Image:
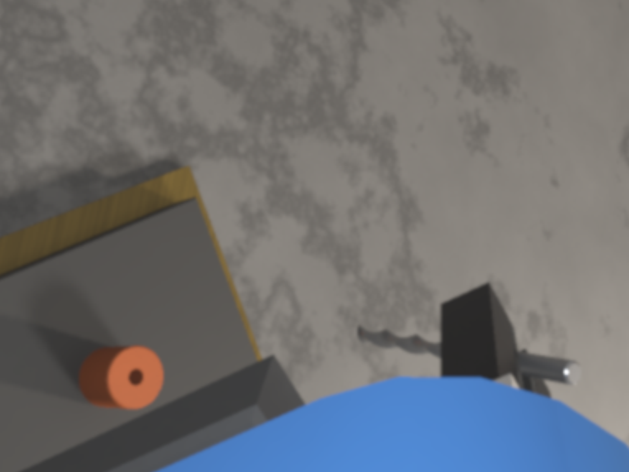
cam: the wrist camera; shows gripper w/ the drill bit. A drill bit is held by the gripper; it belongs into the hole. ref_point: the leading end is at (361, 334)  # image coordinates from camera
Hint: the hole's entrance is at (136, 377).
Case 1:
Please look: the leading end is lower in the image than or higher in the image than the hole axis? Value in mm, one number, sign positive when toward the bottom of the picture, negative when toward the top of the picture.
-8.7
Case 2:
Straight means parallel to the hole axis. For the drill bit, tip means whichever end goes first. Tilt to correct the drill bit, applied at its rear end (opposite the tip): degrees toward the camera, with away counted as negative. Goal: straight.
-5.2°
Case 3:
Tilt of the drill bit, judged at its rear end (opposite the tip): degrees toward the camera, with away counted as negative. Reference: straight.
5.2°
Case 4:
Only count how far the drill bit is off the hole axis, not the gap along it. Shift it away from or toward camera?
Toward
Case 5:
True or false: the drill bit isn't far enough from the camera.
False
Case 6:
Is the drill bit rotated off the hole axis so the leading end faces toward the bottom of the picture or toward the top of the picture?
Up
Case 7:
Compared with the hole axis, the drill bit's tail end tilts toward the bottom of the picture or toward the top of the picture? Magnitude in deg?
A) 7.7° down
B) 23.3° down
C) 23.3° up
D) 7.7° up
A
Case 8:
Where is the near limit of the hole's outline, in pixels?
(128, 377)
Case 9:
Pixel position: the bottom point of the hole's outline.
(135, 385)
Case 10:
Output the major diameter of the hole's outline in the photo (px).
17
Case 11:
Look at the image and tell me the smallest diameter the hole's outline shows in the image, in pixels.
15
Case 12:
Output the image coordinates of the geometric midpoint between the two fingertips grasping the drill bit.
(496, 348)
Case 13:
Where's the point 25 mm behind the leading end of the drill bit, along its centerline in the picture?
(437, 348)
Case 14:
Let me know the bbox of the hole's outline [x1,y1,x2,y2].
[128, 368, 143, 385]
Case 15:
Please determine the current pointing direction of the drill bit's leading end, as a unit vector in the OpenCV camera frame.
[-0.60, 0.05, 0.80]
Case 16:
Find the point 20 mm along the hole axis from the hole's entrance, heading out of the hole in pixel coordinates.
(175, 377)
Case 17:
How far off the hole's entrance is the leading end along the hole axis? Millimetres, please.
76.0 mm
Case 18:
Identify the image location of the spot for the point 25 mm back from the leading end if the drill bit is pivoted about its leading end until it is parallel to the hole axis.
(446, 330)
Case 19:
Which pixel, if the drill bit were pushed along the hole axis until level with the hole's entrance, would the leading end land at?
(178, 342)
